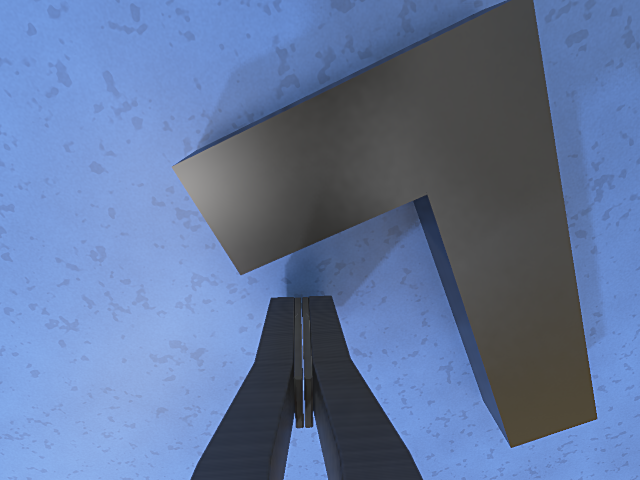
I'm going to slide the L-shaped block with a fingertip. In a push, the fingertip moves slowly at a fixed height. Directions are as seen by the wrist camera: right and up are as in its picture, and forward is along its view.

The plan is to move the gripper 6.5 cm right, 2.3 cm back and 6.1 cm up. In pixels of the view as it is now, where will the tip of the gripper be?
[566, 87]

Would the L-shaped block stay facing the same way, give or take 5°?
No.
